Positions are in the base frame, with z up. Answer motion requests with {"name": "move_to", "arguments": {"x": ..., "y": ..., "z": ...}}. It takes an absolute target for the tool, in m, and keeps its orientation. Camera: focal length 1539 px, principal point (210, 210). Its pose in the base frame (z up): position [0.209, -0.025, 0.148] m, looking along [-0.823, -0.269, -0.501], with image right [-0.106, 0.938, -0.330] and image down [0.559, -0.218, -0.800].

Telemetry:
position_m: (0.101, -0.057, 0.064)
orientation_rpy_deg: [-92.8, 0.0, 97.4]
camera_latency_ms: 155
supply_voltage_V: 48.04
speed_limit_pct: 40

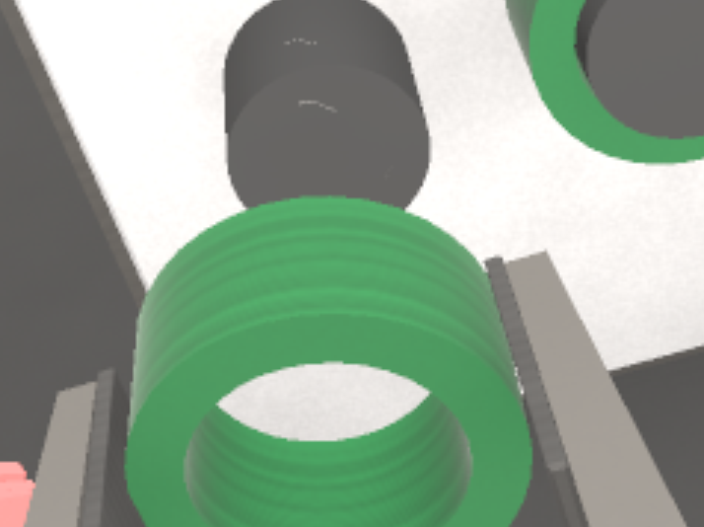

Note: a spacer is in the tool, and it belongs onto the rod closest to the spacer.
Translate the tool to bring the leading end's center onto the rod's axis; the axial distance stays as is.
{"name": "move_to", "arguments": {"x": 0.101, "y": -0.054, "z": 0.062}}

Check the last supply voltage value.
48.04 V
